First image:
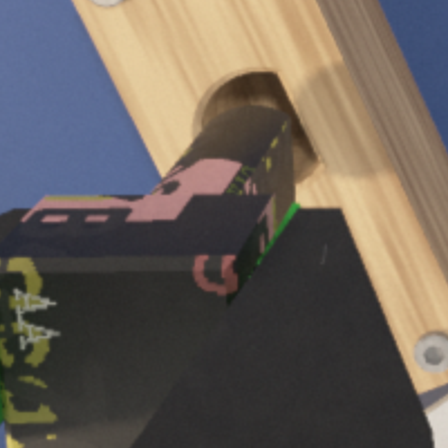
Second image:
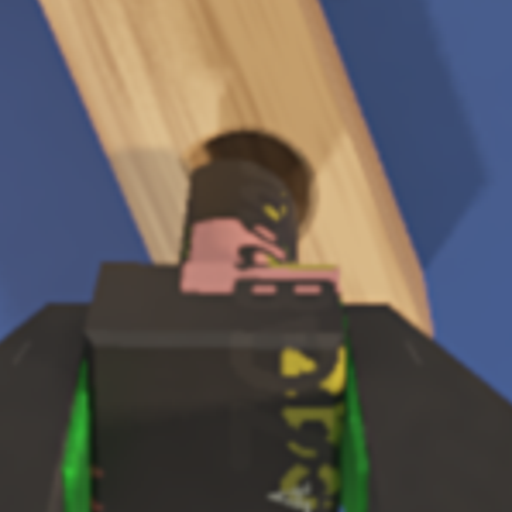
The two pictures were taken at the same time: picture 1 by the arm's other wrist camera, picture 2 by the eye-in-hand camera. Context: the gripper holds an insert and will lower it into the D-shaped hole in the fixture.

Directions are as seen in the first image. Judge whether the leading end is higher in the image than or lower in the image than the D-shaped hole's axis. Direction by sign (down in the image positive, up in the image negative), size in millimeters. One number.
0.6
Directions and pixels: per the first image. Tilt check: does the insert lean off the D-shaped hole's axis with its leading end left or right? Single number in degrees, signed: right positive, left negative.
0
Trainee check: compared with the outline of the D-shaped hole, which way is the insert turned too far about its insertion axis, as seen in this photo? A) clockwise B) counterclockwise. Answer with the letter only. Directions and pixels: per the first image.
A
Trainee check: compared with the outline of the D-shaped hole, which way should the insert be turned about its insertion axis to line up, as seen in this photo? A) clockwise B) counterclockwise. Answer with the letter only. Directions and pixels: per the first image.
B
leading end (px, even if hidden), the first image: [258, 164]
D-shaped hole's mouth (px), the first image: [263, 134]
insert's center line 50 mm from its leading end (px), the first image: [127, 362]
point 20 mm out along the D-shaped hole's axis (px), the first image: [224, 193]
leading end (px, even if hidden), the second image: [230, 220]
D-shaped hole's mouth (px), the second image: [244, 195]
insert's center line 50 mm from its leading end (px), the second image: [215, 438]
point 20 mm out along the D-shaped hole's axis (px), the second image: [239, 262]
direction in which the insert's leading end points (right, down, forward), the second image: [0.03, -0.29, 0.96]
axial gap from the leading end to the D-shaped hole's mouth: 9.3 mm
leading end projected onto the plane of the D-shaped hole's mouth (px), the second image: [232, 191]
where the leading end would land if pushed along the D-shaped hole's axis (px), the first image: [274, 138]
